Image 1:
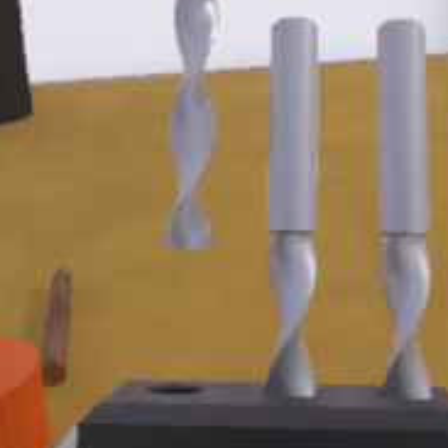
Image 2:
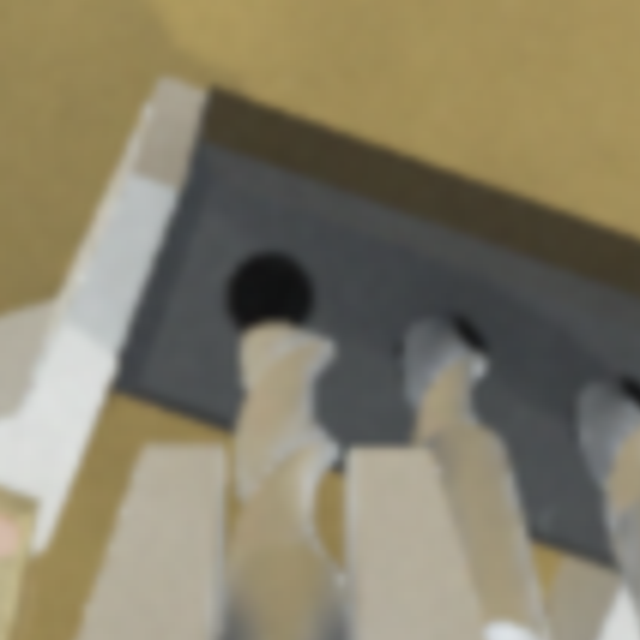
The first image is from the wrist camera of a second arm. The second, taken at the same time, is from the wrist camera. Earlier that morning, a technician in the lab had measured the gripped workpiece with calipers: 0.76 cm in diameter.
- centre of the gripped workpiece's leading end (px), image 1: [187, 248]
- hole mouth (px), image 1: [175, 389]
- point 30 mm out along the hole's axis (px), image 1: [182, 185]
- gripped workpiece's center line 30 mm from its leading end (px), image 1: [194, 61]
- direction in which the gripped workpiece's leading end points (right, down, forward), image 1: [-0.02, 0.98, -0.21]
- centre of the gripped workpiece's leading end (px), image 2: [288, 348]
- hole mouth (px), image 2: [269, 297]
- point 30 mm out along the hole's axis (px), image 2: [263, 432]
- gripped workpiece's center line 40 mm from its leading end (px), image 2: [284, 585]
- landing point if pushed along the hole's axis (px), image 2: [289, 265]
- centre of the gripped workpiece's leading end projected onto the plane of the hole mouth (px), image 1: [182, 386]
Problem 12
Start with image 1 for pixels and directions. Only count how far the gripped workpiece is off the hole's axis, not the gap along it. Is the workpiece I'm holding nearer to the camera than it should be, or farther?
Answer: It's farther than it should be.
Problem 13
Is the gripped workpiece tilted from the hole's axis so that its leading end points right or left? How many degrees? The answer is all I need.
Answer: 0°
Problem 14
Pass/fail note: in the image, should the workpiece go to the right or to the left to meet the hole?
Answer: To the left
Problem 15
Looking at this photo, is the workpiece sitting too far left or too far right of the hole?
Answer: It's sitting too far right.
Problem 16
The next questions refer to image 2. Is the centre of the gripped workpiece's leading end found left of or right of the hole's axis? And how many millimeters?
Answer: right, 2 mm
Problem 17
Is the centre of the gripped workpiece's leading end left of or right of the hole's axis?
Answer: right
